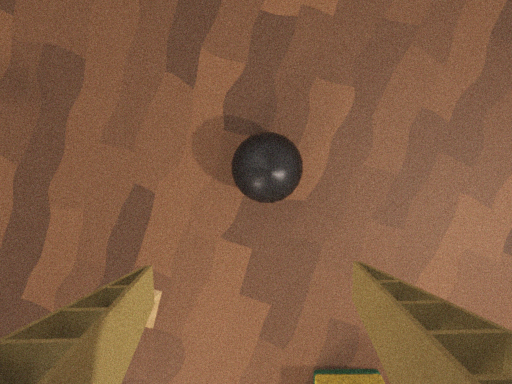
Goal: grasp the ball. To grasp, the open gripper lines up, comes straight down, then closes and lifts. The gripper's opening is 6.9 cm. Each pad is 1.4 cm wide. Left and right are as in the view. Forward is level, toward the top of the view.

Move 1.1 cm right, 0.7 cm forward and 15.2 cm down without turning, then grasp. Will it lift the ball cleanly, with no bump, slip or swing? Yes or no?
Yes
